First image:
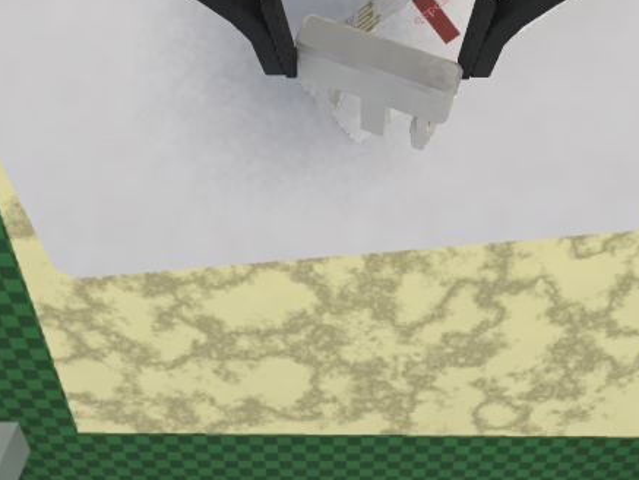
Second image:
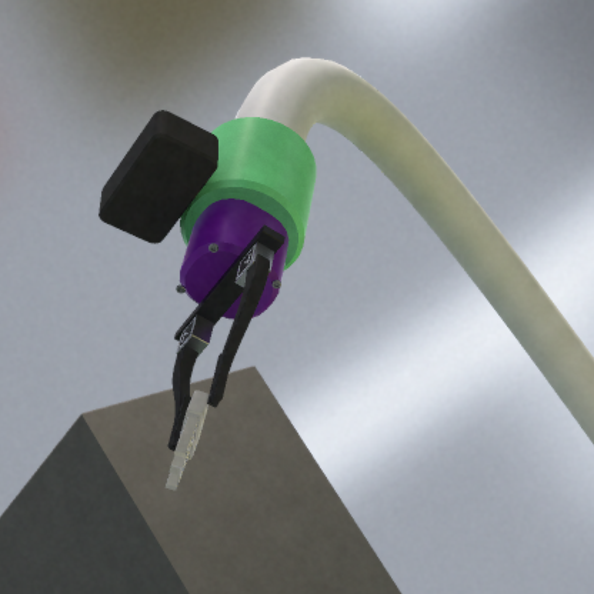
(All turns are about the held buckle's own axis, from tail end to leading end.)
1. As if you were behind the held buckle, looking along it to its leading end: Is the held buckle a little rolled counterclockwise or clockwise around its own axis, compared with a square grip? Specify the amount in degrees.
Clockwise, 19°

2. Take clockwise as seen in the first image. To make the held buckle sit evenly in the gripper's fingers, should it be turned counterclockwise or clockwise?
Counterclockwise
